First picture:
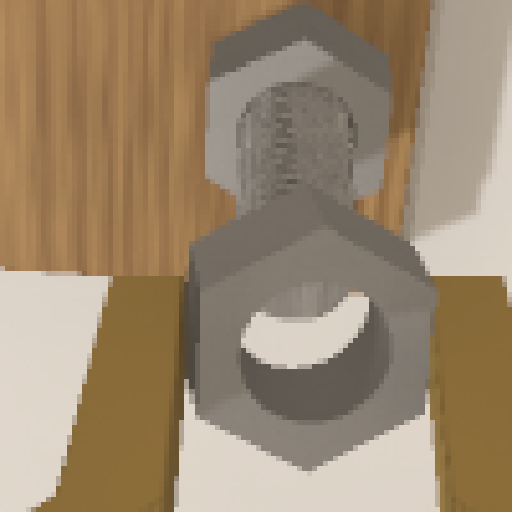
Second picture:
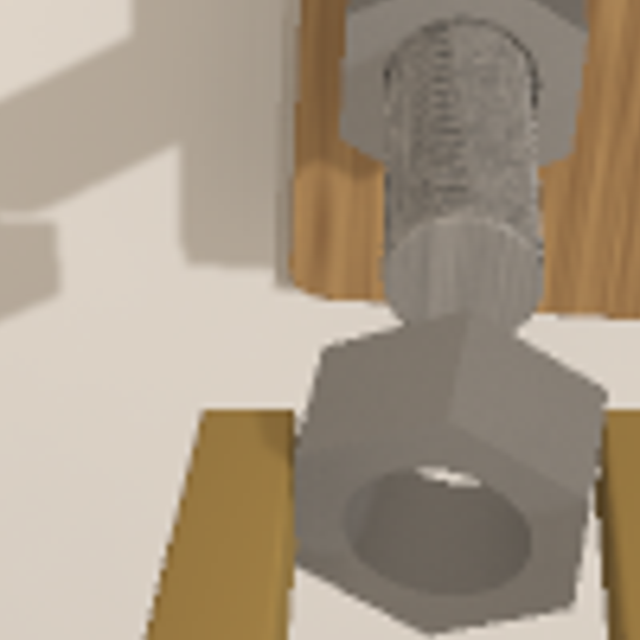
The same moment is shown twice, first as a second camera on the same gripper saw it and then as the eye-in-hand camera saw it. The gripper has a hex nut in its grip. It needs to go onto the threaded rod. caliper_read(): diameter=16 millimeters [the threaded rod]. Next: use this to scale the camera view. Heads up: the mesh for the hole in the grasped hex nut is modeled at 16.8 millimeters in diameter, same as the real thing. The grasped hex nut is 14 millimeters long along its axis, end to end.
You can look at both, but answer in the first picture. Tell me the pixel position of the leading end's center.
[297, 302]

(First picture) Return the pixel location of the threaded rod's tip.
[295, 270]

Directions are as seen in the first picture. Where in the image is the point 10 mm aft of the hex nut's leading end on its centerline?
[311, 339]

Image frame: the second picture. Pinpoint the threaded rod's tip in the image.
[463, 285]

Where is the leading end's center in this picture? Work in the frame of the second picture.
[459, 422]

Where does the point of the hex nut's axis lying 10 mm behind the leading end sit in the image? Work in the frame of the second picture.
[443, 503]

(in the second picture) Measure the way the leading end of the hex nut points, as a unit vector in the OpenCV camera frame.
[0.15, -0.75, 0.65]

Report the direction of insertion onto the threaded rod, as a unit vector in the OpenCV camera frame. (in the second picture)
[0.00, -0.66, 0.75]

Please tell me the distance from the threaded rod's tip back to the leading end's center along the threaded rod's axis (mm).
14.8

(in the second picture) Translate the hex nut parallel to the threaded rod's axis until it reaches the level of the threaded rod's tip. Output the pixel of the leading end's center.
[459, 325]

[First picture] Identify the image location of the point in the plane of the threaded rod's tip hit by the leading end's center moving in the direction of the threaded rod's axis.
[298, 237]

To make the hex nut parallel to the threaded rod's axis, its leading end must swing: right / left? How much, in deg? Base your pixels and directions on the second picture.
9° left

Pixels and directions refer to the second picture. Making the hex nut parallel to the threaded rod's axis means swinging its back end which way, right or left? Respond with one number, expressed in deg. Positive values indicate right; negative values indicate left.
9

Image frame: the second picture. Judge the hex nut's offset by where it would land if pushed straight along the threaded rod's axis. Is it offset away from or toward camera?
Away

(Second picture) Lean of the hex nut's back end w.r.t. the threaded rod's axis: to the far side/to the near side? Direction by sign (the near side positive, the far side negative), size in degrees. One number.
-8

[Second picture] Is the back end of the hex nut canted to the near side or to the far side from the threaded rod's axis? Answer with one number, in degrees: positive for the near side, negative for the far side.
-8
